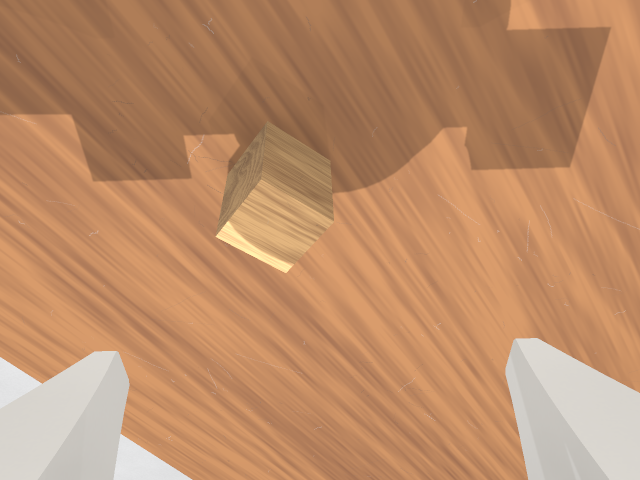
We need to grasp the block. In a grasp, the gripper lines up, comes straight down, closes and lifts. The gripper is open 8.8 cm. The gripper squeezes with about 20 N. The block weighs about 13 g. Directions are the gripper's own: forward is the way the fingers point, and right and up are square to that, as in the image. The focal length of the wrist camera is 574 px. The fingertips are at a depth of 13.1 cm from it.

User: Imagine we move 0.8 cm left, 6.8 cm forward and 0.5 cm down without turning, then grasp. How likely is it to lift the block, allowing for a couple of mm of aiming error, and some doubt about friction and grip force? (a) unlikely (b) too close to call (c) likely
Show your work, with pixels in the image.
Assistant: Open fingertips: [154, 208] and [424, 200]
Their height above the table: 1.4 cm
Way in: clear.
The fingers overlap it by 2.0 cm from their tips.
Width at the pads: 3.4 cm
Once gripped, the pads press on it head-on.
Weight: about 13 g
Center of mass: [276, 196], 0.5 cm horizontally from the middle of where it's gripped
The pads can hold that.
Answer: c

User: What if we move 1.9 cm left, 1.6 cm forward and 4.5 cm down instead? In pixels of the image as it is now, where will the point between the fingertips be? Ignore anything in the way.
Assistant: [254, 416]

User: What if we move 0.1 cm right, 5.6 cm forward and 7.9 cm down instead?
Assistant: [322, 376]
